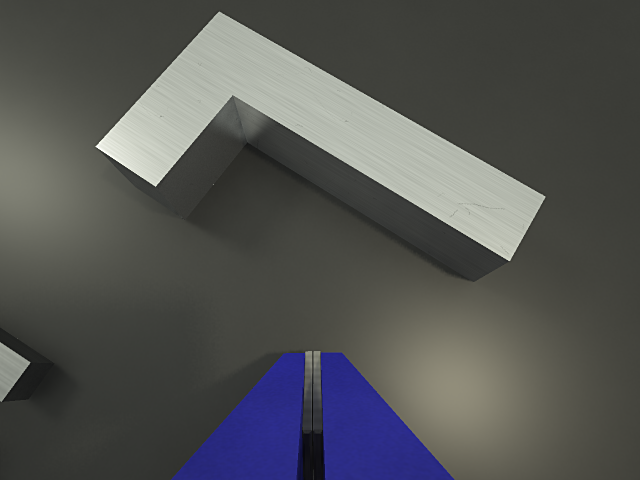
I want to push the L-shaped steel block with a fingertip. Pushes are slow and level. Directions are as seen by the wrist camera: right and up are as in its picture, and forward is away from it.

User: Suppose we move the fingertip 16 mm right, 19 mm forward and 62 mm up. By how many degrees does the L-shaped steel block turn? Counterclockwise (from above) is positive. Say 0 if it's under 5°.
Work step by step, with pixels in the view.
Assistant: The push goes from (313, 377) to (370, 147).
In the view, it goes mostly up.
The center of mass is at (307, 147). Projected to the push's height, it's at (308, 153).
The push's line passes right of the center of mass.
Pushing up, right of the center of mass, turns it counterclockwise.
Answer: 24

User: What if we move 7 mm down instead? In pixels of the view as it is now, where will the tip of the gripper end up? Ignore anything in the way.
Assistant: (313, 404)

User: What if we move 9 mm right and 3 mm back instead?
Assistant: (351, 381)

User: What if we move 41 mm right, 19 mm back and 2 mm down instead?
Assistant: (507, 417)

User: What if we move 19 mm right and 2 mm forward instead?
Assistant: (386, 375)

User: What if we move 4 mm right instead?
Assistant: (328, 377)
